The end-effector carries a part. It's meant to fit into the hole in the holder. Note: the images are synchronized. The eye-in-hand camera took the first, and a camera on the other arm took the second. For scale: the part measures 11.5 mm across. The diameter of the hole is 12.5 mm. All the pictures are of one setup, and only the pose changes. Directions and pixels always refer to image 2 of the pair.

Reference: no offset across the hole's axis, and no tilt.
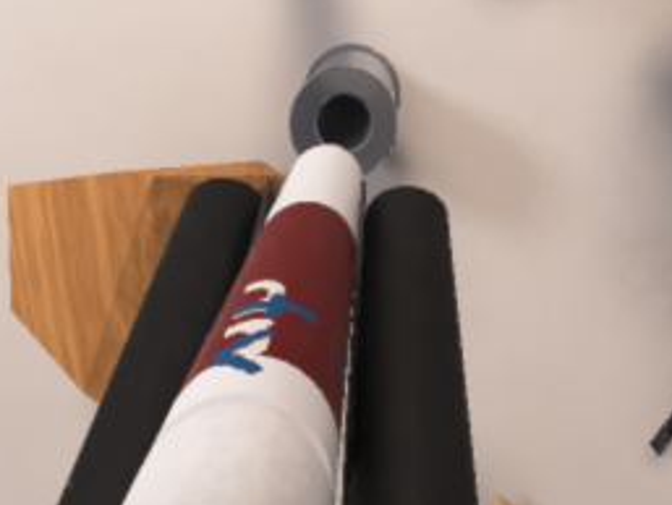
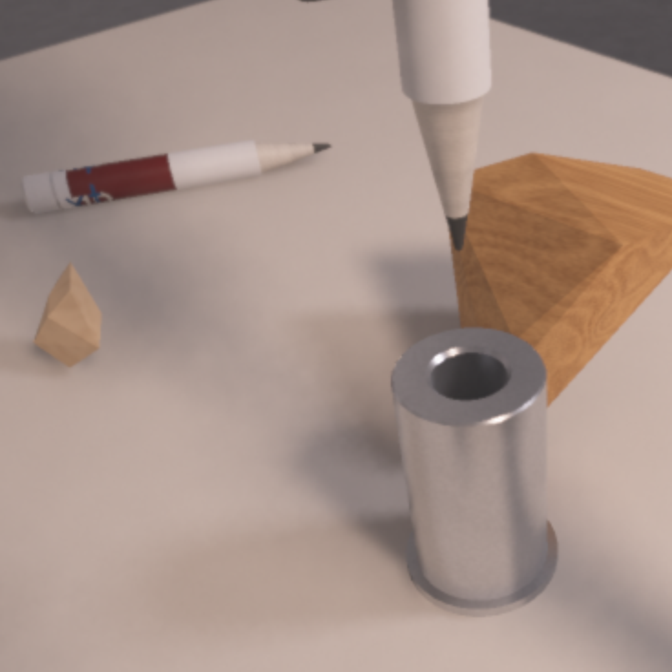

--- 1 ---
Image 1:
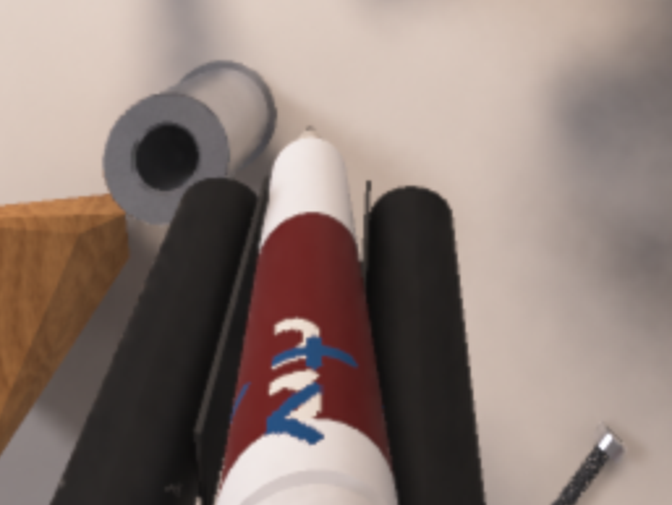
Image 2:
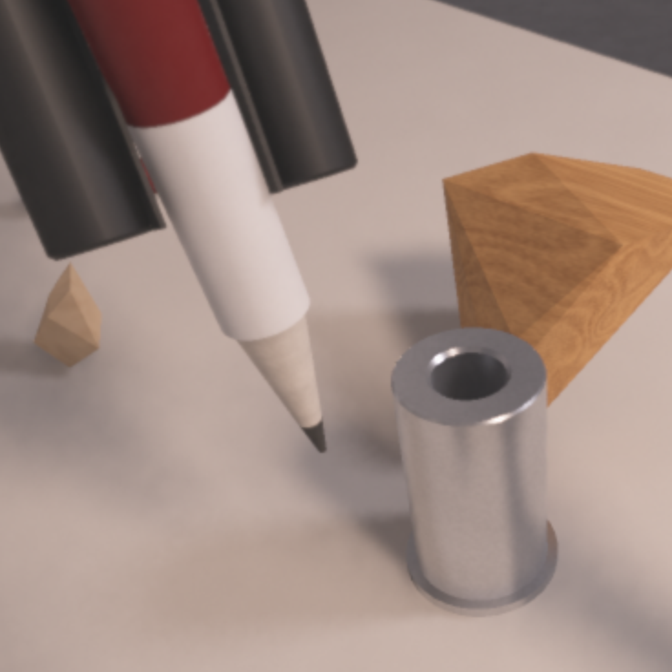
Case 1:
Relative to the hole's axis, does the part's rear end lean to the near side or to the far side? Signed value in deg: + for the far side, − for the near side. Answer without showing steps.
1.7

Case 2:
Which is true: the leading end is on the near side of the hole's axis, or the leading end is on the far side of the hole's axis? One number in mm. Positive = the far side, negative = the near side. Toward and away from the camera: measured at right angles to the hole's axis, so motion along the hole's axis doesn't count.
-18.4

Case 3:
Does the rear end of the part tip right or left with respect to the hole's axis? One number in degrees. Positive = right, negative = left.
-7.8
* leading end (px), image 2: [322, 450]
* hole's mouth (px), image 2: [468, 372]
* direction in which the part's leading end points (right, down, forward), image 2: [0.18, 0.74, 0.65]
